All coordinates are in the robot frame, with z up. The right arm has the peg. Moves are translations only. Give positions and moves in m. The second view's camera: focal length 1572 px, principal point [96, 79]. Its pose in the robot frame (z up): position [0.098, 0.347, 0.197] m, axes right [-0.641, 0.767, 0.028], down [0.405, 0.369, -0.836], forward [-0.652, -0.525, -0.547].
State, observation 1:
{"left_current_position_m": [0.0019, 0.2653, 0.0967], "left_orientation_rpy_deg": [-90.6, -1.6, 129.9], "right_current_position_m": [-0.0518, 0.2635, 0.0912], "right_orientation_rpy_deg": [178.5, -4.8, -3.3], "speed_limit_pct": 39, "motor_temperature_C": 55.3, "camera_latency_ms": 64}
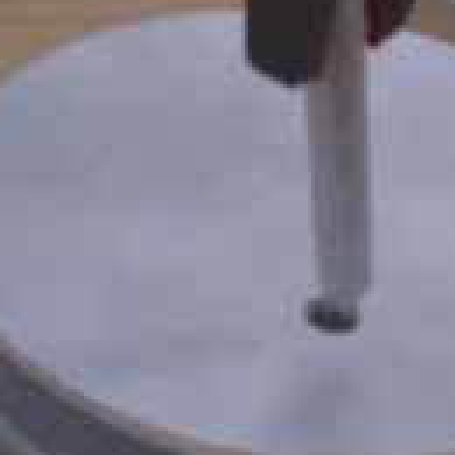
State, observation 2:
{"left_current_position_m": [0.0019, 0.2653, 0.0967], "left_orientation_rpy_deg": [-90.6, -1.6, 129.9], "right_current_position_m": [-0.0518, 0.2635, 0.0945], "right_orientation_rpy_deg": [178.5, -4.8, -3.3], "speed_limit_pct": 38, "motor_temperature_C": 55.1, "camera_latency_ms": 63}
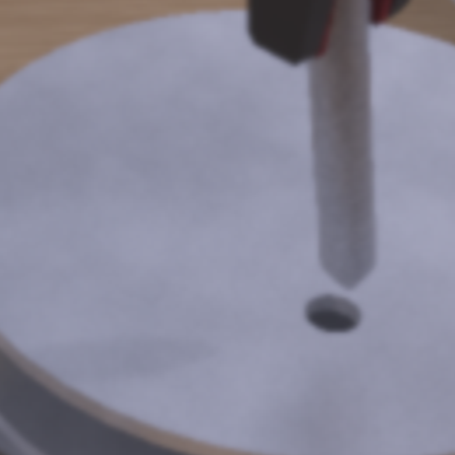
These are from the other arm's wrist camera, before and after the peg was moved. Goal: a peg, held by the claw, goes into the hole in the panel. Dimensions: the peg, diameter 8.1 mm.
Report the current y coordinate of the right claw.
0.2635
